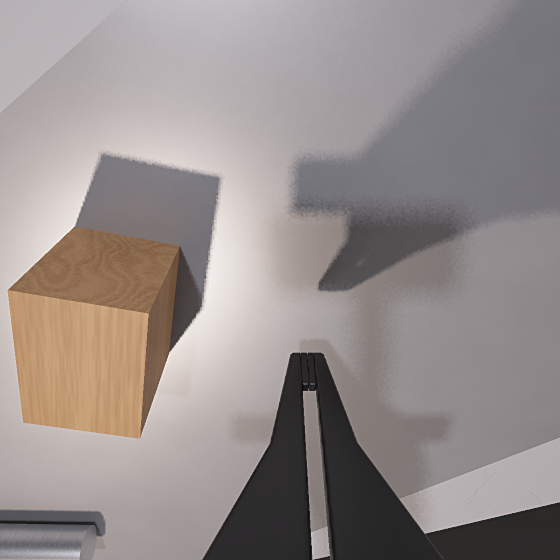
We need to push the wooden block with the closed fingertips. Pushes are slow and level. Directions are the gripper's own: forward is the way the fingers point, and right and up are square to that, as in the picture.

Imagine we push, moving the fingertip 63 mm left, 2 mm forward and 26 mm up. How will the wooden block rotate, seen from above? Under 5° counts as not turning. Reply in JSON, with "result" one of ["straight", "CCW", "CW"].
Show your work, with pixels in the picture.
The push goes from (306, 355) to (132, 297).
In the picture, it goes mostly left.
The center of mass is at (106, 329). Projected to the push's height, it's at (103, 333).
The push's line passes above the center of mass.
Pushing left, above the center of mass, turns it counterclockwise.
Answer: {"result": "CCW"}
